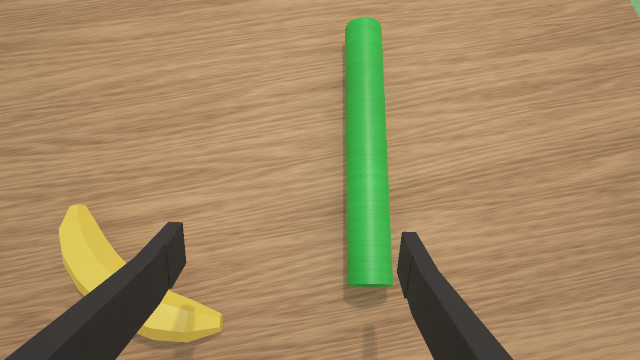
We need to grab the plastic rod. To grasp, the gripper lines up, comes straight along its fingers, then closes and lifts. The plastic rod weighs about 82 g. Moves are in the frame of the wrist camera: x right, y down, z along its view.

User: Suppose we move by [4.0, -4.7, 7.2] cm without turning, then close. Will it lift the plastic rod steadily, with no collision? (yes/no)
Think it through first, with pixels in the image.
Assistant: Open fingertips: [291, 146] and [442, 152]
Their height above the table: 2.4 cm
Way in: clear.
The fingers overlap it by 1.1 cm from their tips.
Width at the pads: 2.3 cm
Once gripped, the pads press on it about 25° from head-on.
Weight: about 82 g
Center of mass: [366, 143]
The pads can hold that.
Answer: yes

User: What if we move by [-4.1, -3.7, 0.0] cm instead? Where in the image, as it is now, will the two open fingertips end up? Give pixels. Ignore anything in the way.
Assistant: [89, 155] and [303, 164]

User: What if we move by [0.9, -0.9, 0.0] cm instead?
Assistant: [205, 221] and [419, 230]
